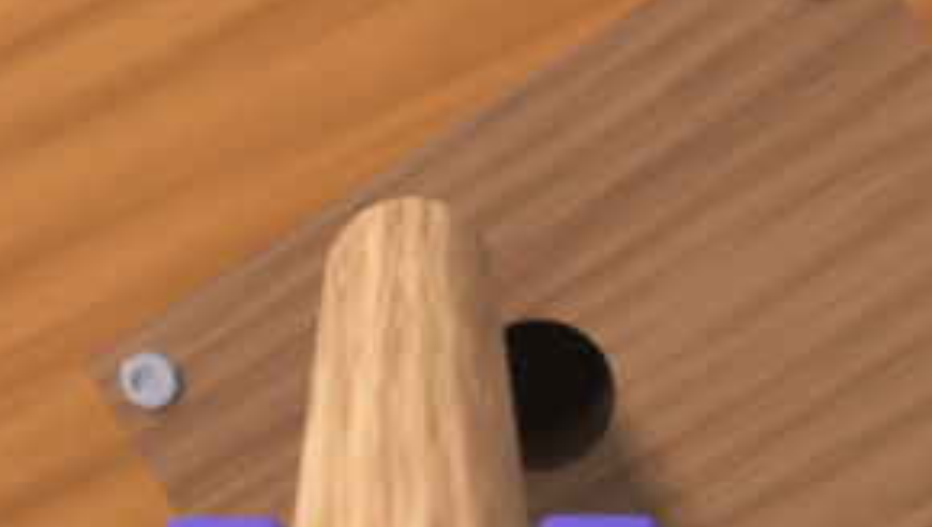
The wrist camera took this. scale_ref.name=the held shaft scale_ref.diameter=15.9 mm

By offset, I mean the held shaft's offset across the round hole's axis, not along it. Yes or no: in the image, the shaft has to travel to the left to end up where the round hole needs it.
No
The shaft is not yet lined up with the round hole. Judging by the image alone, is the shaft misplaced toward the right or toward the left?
Toward the left
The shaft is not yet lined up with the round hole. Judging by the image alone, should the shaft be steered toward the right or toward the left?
Toward the right
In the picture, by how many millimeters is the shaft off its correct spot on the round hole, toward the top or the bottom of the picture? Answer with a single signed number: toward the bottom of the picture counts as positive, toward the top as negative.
-13.2 mm
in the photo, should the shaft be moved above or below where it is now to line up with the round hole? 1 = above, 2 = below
2
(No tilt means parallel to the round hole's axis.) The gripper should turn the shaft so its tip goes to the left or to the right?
So the tip goes to the right.
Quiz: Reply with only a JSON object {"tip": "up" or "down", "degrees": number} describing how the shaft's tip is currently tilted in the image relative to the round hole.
{"tip": "up", "degrees": 13}
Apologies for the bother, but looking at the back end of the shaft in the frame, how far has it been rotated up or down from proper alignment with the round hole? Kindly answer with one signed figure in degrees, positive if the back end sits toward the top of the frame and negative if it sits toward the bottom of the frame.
-13°
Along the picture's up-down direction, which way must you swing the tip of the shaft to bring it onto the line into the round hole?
Downward
